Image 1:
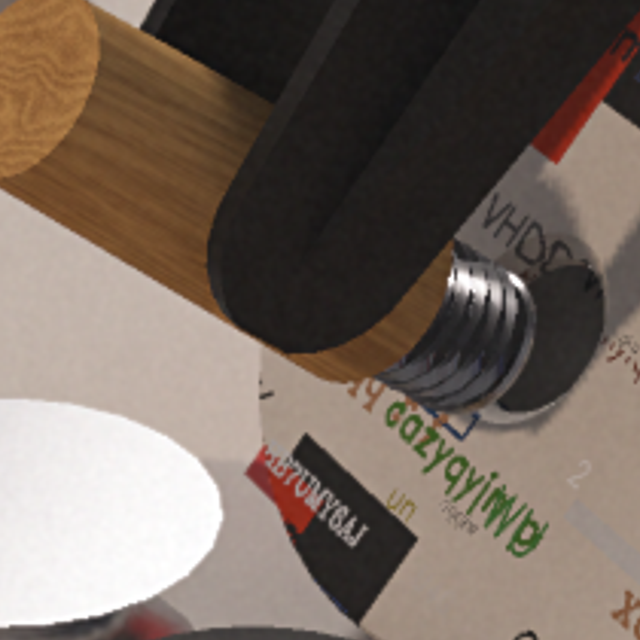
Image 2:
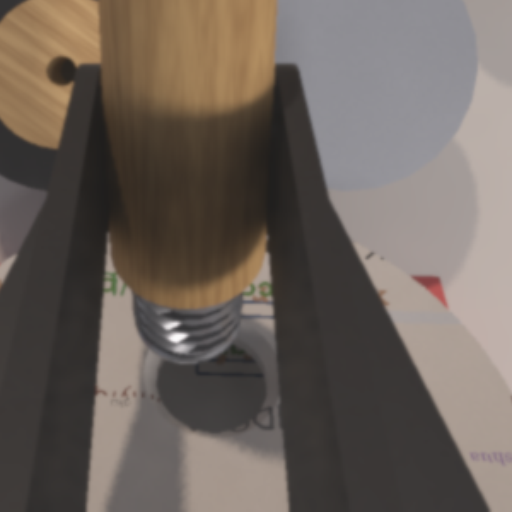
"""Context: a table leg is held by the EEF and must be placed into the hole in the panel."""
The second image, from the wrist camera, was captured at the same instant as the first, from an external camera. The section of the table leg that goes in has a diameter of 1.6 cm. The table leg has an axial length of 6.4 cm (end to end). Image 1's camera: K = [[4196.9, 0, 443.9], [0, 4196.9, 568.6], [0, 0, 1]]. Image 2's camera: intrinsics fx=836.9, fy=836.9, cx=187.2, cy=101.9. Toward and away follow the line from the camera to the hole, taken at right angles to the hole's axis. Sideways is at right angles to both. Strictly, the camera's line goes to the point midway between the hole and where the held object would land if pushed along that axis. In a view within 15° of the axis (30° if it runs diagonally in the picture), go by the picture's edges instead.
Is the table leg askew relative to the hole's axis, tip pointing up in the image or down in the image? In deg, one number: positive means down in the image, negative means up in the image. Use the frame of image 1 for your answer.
0
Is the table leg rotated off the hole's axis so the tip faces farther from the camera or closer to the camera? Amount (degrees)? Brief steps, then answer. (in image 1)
If it were straight, the table leg would be seen about 48° from end-on
It's seen about 46° from end-on
Its tail end leans 48 - 46 = 2° closer to the camera, so its tip points farther from the camera
=> 2 deg farther
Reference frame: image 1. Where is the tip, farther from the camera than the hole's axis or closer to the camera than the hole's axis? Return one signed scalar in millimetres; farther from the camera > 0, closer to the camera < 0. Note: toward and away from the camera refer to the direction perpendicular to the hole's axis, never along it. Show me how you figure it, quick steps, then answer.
Image 1: tip at [476, 344], hole at [527, 327]
Image 2: tip at [187, 319], hole at [212, 372]
Let g be the gap along the axis, d the offset away from image 1's camera, and s the offset downward in image 1
s ≈ 4.0 mm
In image 1 it looks 3.5 mm out along the axis: 0.74 g + 0.68 d = 3.5
In image 2 it looks -4.5 mm across the axis (right is positive): 0.97 d - 0.23 s = -4.5
Solving: g = 8.1 mm, d = -3.7 mm
=> -3.7
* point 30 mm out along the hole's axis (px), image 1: [328, 209]
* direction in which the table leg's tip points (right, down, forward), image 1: [0.62, 0.32, 0.71]
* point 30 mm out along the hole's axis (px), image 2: [227, 240]
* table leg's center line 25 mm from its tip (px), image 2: [187, 201]
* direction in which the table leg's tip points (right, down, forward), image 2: [0.00, 0.76, 0.64]
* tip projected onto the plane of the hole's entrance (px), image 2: [185, 351]
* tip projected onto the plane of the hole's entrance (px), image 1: [529, 374]
